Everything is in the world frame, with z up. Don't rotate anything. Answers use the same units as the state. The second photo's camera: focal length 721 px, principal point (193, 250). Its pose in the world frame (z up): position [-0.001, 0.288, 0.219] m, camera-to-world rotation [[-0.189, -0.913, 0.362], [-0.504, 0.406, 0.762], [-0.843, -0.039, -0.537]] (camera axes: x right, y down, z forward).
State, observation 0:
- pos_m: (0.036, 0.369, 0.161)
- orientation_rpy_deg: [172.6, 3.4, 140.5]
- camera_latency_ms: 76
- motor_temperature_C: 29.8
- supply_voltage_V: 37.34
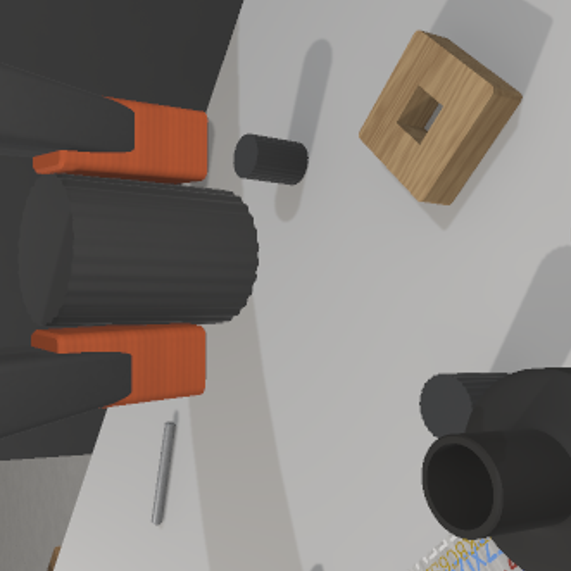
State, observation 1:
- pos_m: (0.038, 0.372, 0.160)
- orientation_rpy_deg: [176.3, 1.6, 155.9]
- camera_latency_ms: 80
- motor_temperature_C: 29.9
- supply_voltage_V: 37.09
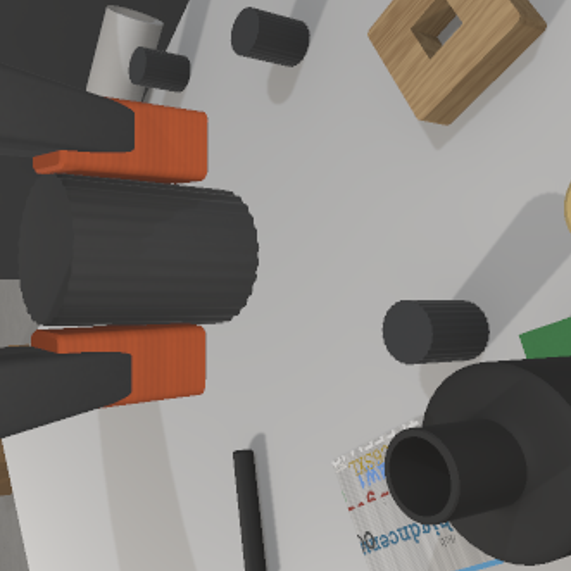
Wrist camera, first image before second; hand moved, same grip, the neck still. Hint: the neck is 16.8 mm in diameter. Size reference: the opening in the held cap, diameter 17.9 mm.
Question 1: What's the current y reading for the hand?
0.372

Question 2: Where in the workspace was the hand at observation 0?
(0.036, 0.369, 0.161)

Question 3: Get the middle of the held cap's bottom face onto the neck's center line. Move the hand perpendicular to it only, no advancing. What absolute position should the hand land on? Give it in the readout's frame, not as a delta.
(0.000, 0.379, 0.160)

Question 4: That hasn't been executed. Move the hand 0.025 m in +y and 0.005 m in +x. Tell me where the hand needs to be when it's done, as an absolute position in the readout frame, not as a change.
(0.043, 0.397, 0.160)
